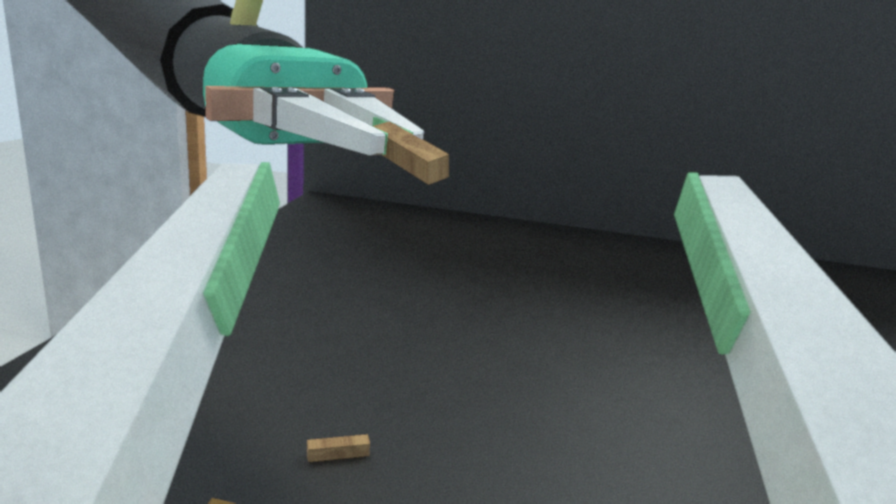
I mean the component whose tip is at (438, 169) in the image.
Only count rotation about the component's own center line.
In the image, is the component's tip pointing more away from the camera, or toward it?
toward
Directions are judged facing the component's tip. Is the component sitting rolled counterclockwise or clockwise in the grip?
counterclockwise
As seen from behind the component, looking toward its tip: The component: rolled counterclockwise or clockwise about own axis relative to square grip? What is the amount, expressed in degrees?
13° clockwise
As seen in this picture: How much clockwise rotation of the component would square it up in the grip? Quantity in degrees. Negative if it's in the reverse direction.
13
